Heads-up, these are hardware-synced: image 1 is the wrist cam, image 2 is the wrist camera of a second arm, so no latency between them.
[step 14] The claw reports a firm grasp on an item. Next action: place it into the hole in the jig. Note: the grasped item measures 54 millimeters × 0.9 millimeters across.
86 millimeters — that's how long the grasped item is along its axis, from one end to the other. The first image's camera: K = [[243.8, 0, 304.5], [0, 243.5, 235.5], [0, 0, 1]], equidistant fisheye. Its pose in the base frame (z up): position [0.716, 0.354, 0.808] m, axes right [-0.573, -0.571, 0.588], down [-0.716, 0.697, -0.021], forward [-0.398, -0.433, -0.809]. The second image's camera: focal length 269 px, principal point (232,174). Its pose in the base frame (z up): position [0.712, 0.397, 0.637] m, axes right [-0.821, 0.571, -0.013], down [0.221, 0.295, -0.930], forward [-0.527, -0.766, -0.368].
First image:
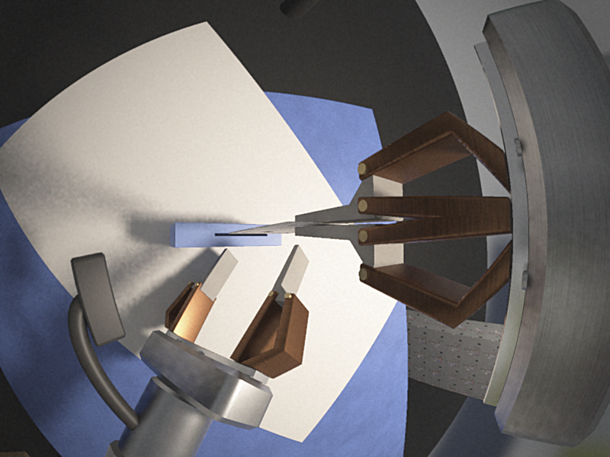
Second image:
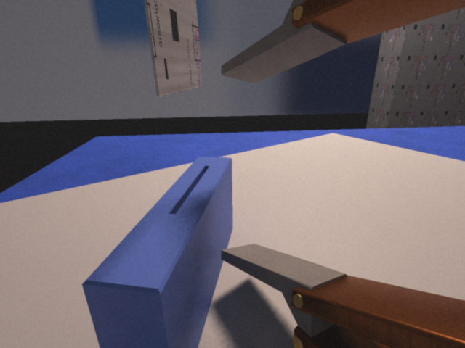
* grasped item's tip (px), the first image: (260,233)
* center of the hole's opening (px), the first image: (242,234)
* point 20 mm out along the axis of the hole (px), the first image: (250,234)
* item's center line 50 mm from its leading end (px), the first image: (294,228)
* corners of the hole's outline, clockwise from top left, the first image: (214,233), (267,233), (267,235), (214,235)
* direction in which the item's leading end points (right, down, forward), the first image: [-0.59, 0.05, 0.81]
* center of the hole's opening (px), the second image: (192,185)
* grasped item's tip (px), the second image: (184,90)
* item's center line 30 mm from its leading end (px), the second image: (176,9)
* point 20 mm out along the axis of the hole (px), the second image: (189,145)
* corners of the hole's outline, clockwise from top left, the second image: (204,165), (209,166), (175,213), (168,213)
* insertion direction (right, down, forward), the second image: [0.01, 0.93, 0.37]
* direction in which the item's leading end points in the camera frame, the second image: [0.04, 0.93, 0.36]
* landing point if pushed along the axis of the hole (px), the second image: (191,186)
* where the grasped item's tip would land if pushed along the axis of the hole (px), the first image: (240,234)

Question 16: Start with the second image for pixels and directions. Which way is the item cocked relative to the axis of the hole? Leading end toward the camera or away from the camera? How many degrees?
toward, 0.6°

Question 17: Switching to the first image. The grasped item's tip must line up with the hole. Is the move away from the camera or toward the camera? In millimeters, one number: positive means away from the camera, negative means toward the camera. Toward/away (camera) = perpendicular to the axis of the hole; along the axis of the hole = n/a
+1
